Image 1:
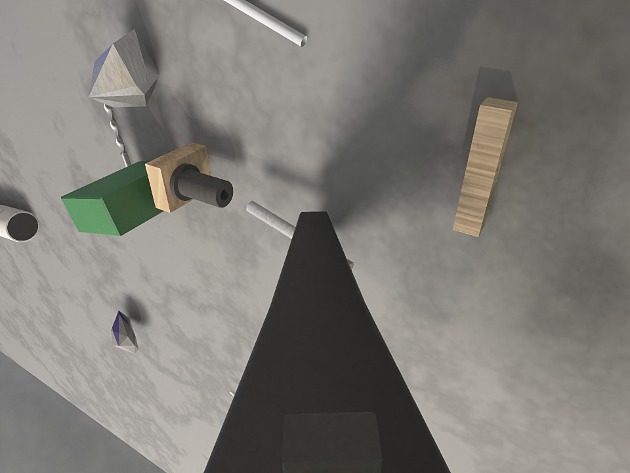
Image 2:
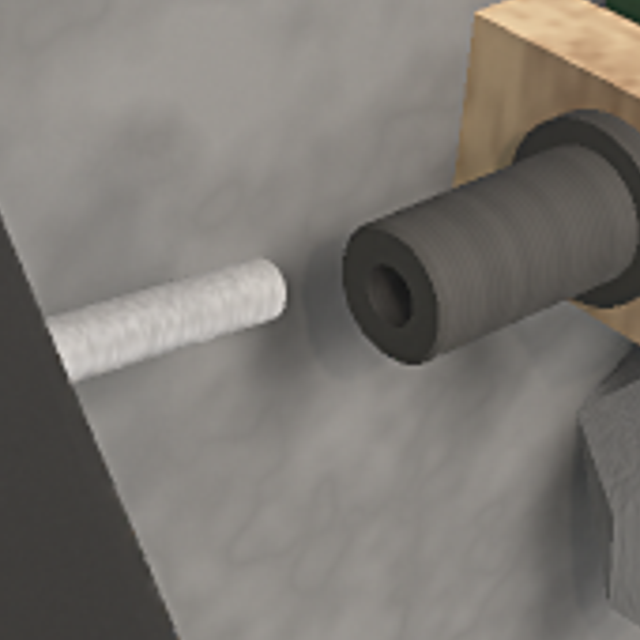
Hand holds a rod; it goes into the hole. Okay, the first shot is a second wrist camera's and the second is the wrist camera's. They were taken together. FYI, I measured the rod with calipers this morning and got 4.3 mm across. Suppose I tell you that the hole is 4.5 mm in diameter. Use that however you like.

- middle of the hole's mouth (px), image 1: (224, 194)
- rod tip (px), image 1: (250, 206)
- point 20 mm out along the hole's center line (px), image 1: (268, 208)
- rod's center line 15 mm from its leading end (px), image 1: (281, 225)
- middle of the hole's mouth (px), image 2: (389, 295)
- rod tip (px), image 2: (260, 289)
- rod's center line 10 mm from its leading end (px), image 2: (156, 321)
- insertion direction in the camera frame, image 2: [0.83, -0.32, 0.46]
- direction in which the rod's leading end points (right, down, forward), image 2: [0.75, -0.21, 0.62]
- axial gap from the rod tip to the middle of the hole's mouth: 10 mm
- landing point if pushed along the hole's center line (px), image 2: (371, 243)
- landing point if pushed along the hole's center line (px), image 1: (229, 199)
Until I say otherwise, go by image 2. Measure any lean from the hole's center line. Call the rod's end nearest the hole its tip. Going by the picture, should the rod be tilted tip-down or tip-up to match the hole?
tip-up
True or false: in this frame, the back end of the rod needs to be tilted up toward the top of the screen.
False
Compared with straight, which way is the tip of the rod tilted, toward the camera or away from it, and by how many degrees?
Away from the camera, 11°
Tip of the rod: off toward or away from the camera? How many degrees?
Away, 11°
